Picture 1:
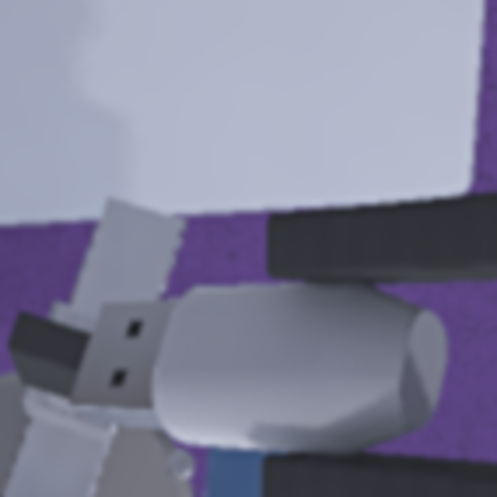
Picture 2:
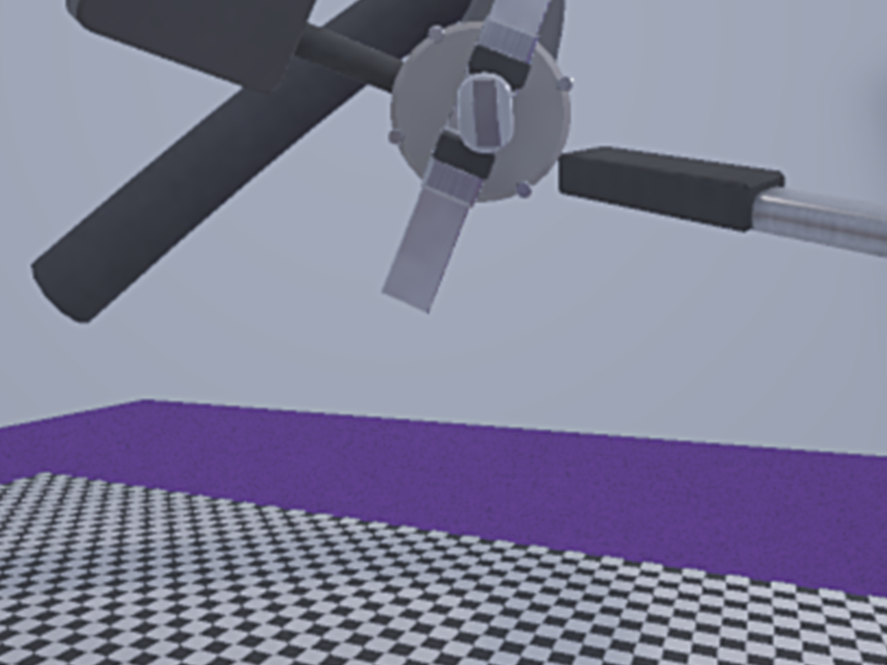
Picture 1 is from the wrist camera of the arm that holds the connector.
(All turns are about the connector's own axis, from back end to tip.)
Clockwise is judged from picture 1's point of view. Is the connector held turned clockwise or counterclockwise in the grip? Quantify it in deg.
24.7 degrees clockwise

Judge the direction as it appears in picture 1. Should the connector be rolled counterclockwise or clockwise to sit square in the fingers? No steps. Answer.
Counterclockwise
